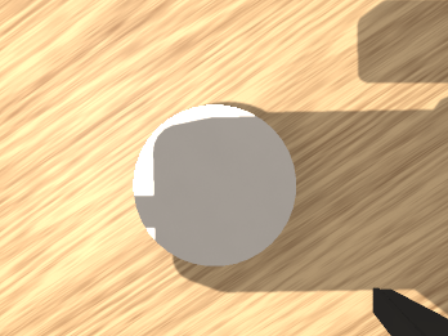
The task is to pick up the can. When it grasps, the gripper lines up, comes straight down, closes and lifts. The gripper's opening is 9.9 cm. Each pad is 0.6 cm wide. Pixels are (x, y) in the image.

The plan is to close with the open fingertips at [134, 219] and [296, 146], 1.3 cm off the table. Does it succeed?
Yes
